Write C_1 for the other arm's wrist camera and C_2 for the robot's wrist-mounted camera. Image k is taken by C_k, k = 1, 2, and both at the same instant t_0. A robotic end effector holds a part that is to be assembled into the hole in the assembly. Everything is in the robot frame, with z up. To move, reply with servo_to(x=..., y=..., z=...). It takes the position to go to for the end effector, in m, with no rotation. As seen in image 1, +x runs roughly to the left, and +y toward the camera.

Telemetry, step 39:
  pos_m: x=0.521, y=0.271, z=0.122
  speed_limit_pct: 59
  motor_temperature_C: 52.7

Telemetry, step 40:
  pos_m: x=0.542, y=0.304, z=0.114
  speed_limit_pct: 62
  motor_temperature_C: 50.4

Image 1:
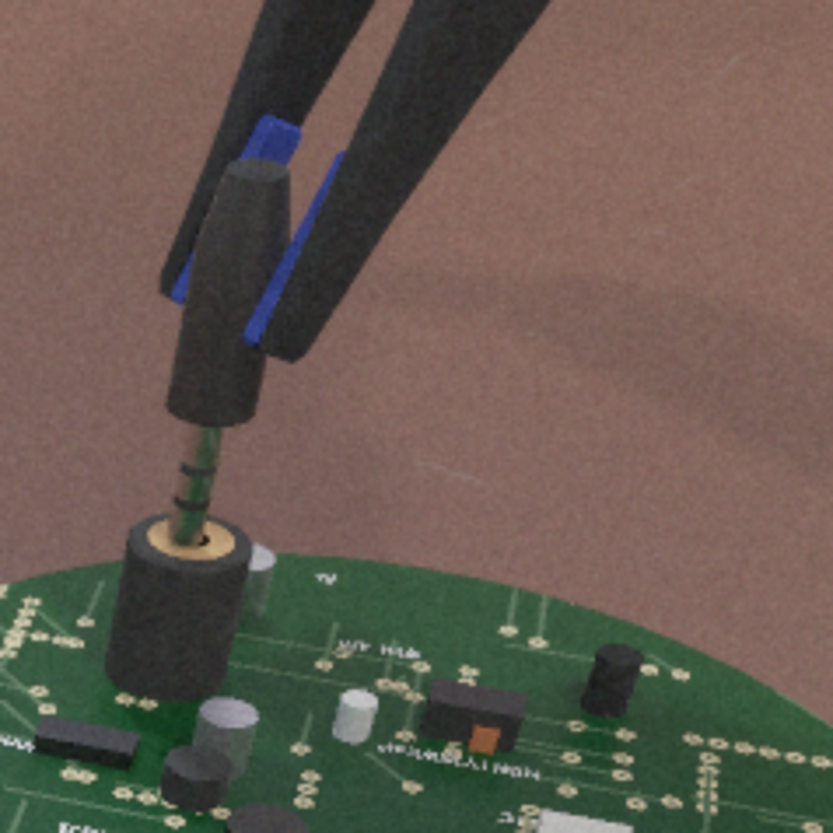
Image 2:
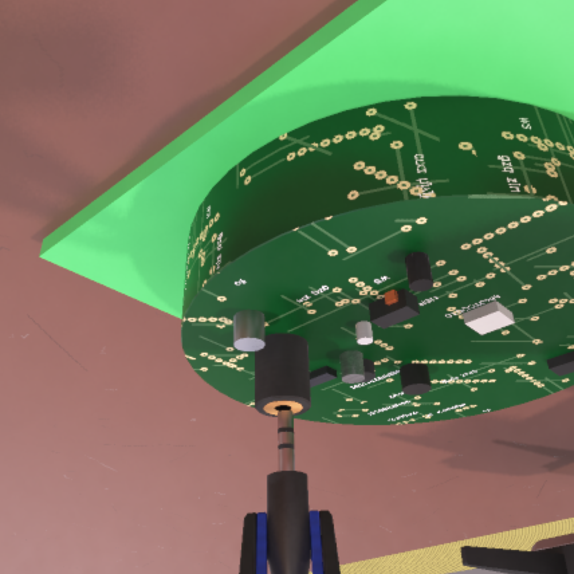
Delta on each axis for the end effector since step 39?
x=0.021, y=0.033, z=-0.008

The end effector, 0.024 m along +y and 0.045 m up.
servo_to(x=0.542, y=0.328, z=0.159)
